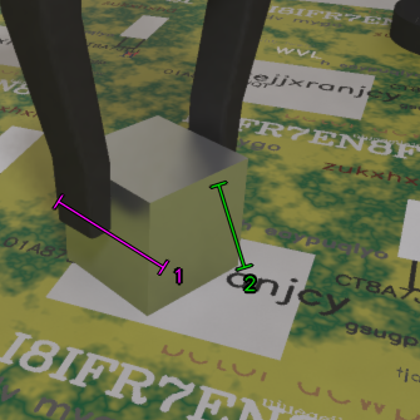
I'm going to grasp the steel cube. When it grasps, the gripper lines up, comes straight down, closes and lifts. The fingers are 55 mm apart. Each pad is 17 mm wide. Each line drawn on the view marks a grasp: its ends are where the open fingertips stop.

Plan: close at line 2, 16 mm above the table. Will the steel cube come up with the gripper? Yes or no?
No
